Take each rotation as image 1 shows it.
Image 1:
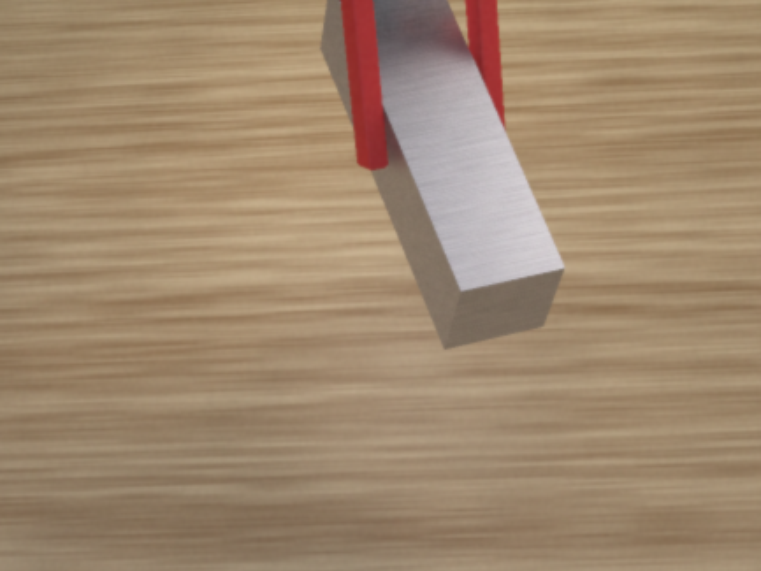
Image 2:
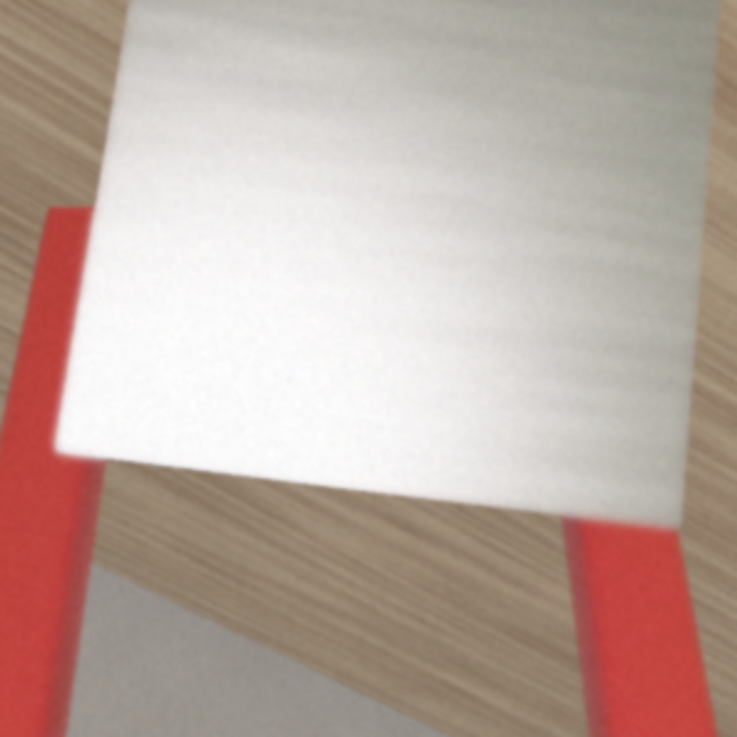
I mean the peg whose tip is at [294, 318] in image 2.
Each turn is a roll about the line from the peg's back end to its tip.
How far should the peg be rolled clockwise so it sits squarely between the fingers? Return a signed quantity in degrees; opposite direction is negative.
7
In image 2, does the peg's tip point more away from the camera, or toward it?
Away
